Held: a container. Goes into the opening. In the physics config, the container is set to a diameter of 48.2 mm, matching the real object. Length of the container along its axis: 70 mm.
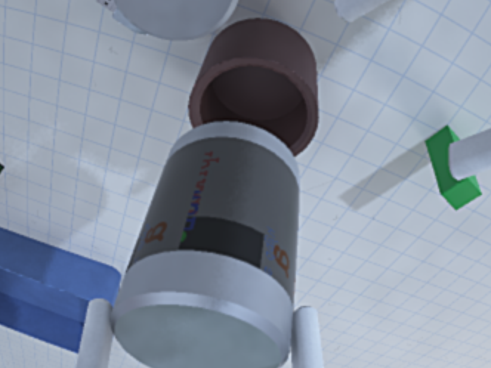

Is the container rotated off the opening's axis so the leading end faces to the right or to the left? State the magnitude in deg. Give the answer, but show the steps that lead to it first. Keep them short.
Leading end at (233, 174)
50 mm back along its center line: (209, 287)
If it were straight, that would be at (208, 287)
The difference has a component of 1.0 px to the right
At about 3.5 px/mm, that's 1.0 / 3.5 = 0.3 mm
Its tail end leans asin(0.3 / 50) = 0° that way
Answer: 0°
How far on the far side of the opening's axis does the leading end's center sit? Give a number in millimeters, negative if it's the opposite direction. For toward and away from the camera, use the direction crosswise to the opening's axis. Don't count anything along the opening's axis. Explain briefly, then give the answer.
Leading end at (233, 174), opening at (252, 116)
Gap along the axis ≈ 51.7 mm
Pushed straight in, it lands at (248, 99)
Its miss has a component of 15.8 px nearer to the camera
Scale that way ≈ 1.84 px/mm
Offset = 15.8 / 1.84 = 8.6 mm
Answer: -8.6
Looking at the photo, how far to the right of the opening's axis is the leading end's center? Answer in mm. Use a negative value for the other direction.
-3.5
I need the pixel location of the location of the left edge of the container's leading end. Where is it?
(173, 162)
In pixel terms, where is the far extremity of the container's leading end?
(225, 215)
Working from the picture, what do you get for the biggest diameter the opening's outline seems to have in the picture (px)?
109
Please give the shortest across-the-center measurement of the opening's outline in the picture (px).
90
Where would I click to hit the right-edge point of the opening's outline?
(306, 127)
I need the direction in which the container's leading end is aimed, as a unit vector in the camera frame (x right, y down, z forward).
[0.20, -0.71, 0.67]
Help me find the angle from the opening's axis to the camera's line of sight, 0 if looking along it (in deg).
34
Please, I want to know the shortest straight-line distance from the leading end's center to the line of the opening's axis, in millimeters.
9.2
